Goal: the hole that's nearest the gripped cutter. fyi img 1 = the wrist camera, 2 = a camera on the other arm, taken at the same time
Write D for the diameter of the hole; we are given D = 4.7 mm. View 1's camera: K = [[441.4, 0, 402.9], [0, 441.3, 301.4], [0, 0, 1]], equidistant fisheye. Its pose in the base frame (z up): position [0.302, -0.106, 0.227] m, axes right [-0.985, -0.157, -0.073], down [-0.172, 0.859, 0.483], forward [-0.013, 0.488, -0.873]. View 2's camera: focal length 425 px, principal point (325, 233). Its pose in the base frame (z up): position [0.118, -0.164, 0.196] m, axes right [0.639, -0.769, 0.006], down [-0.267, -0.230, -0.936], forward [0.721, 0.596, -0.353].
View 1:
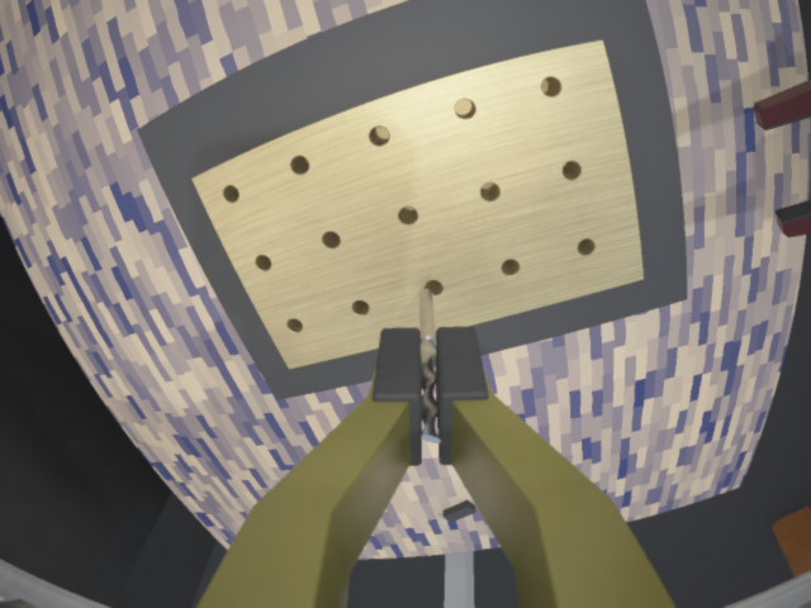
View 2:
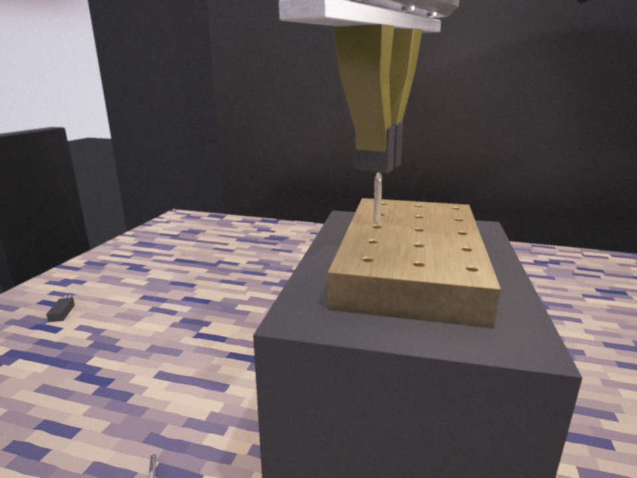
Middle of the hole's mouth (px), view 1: (433, 288)
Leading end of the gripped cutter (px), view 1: (426, 294)
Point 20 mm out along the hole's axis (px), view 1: (432, 328)
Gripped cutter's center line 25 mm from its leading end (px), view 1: (428, 348)
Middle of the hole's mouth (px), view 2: (376, 226)
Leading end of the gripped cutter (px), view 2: (377, 222)
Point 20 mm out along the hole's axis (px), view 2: (378, 189)
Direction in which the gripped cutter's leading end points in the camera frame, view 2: [0.02, 0.92, 0.39]
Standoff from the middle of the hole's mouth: 0.002 m
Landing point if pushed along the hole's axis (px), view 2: (376, 225)
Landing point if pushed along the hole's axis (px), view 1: (426, 291)
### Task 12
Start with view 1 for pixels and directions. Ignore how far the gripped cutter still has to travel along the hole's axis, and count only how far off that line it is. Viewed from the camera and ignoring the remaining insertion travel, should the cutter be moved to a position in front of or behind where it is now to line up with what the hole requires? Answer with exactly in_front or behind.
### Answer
in_front
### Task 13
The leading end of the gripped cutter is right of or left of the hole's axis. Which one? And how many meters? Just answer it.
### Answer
0.002 m left
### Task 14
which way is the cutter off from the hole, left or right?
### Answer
left
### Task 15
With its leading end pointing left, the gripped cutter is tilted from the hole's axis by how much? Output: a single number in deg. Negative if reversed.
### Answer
+3
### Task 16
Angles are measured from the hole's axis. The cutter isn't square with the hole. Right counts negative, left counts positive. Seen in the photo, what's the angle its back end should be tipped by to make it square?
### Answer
3°
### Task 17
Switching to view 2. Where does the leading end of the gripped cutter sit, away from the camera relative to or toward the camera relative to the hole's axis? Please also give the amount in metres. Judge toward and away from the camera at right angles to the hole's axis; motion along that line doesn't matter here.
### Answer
0.002 m away
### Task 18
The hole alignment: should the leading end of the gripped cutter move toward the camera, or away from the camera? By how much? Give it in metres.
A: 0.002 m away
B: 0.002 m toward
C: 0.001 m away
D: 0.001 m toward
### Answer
B
